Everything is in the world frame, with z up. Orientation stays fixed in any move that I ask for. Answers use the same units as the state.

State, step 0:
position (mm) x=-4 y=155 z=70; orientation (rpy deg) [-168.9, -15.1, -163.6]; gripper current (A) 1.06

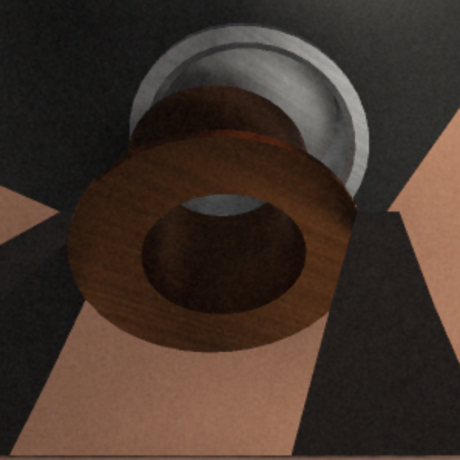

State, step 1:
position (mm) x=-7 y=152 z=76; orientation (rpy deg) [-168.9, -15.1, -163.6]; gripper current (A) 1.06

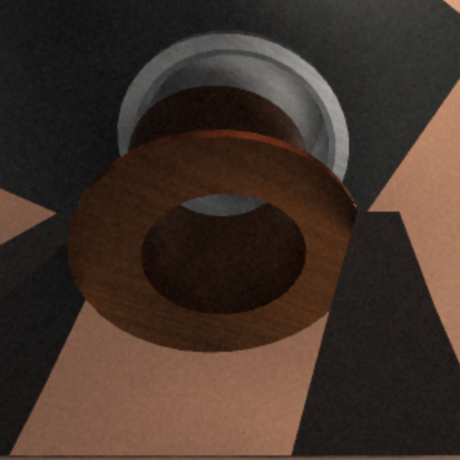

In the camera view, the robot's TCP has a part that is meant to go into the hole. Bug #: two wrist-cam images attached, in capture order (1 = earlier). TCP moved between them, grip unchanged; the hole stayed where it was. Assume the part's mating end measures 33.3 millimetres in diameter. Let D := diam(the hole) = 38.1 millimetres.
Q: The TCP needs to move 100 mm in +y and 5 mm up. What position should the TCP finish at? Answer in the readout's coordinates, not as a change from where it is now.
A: x=-7 y=252 z=81

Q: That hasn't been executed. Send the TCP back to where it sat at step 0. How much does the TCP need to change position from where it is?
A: x=3 y=3 z=-6
